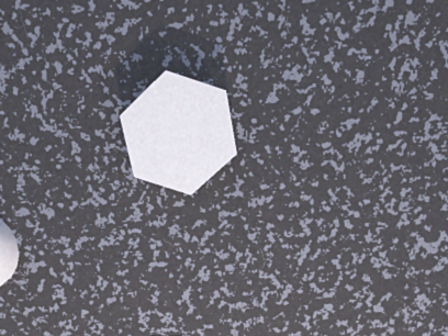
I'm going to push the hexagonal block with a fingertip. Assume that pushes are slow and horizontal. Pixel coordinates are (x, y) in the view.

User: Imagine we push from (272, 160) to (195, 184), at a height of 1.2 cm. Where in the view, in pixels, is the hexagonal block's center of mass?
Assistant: (178, 135)

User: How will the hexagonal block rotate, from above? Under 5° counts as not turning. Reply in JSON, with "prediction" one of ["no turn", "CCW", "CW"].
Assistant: {"prediction": "CW"}
